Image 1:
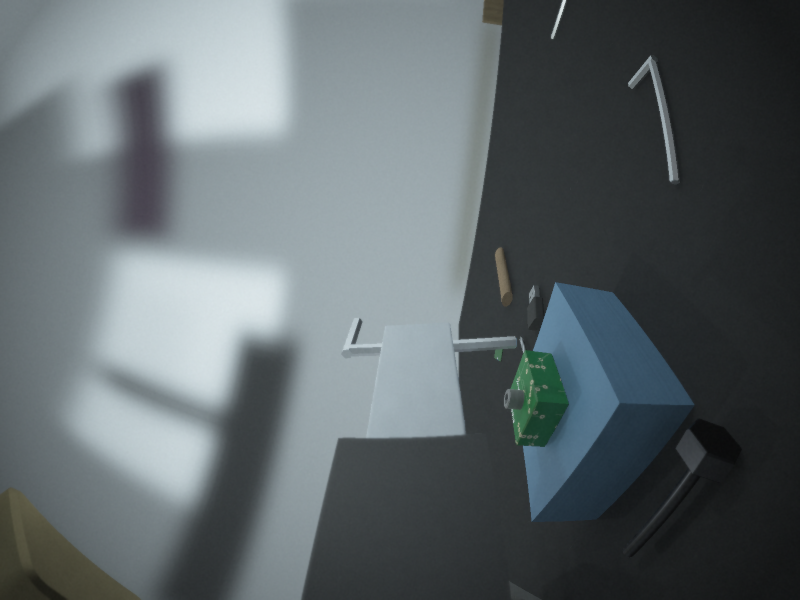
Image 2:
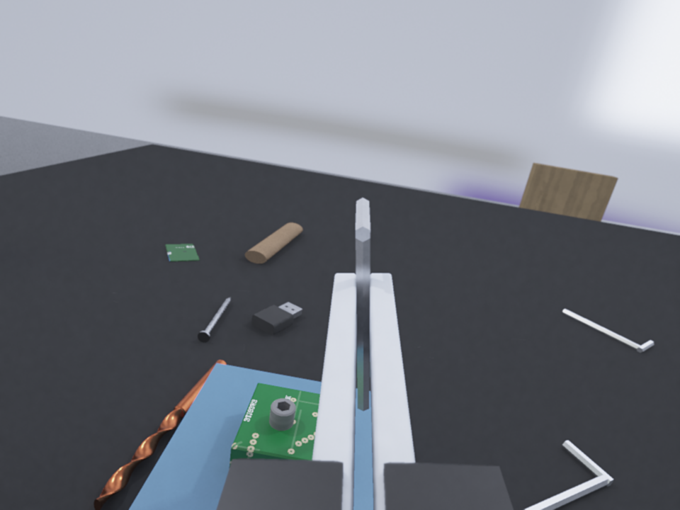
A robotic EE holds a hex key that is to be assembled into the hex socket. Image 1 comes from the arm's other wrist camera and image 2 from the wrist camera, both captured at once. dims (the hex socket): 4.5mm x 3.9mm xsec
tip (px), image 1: (515, 342)
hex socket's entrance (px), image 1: (506, 398)
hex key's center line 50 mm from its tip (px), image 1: (371, 349)
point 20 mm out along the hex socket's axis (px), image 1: (454, 392)
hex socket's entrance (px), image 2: (283, 406)
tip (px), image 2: (363, 406)
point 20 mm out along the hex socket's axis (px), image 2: (291, 351)
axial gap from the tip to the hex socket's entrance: 2.8 mm
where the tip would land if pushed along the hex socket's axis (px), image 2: (361, 413)
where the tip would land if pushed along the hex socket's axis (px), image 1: (523, 343)

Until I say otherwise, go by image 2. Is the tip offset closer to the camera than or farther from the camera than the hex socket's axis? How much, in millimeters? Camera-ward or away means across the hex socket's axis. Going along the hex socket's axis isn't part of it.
farther, 3.0 mm

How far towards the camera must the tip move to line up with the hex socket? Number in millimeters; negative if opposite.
3.0

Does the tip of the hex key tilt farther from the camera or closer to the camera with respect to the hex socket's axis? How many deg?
farther, 5 degrees

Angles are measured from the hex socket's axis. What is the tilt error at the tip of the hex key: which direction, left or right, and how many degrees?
Right, 10°

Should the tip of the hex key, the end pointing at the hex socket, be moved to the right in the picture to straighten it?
No
